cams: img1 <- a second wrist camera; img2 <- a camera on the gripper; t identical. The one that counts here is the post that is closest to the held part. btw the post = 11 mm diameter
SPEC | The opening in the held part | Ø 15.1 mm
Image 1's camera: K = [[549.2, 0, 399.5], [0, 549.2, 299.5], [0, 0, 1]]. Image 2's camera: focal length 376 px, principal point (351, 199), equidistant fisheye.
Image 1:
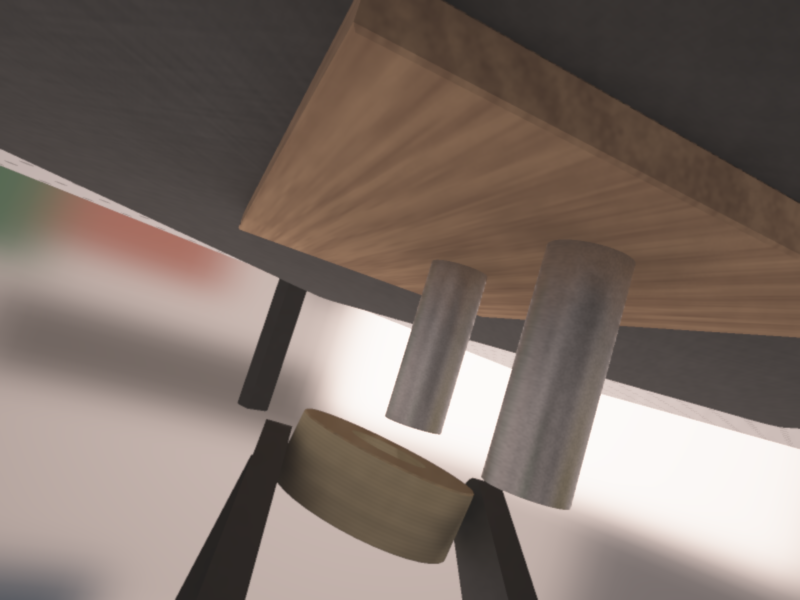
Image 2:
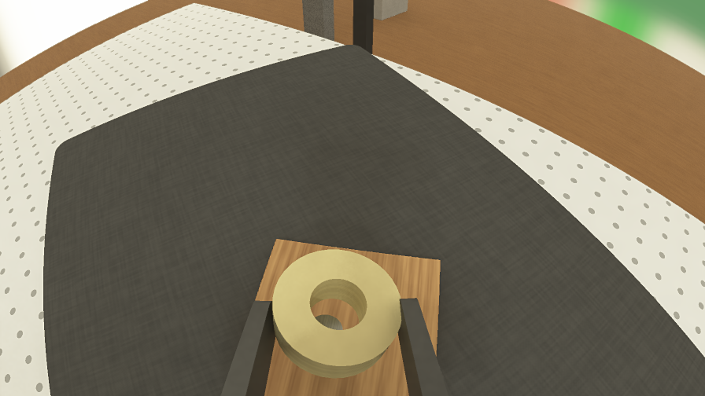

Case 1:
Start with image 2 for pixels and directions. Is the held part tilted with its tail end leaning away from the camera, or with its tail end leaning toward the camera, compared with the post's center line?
Toward

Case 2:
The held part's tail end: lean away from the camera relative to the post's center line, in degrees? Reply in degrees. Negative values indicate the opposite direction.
-2

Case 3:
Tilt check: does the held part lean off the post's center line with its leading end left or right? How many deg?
Left, 9°

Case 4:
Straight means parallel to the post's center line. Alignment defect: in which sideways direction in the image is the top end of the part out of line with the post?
Right
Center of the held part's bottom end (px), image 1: (389, 448)
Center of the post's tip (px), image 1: (412, 425)
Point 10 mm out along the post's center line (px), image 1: (396, 478)
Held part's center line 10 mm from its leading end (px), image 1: (365, 499)
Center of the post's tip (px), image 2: (324, 330)
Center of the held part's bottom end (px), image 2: (333, 321)
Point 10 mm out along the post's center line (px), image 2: (322, 317)
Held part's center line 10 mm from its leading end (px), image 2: (337, 307)
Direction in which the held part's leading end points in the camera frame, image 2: [-0.15, 0.66, 0.73]
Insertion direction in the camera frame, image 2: [0.00, 0.68, 0.73]
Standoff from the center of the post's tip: 5.5 mm
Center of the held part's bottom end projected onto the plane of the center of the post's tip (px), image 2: (334, 328)
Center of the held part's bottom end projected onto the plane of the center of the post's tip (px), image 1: (397, 420)
